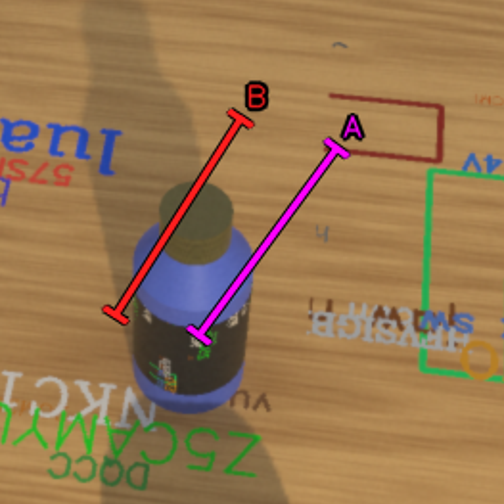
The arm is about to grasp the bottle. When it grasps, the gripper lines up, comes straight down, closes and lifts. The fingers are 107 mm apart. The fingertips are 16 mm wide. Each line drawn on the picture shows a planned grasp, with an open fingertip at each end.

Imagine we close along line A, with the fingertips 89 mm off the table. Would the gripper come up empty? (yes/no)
yes
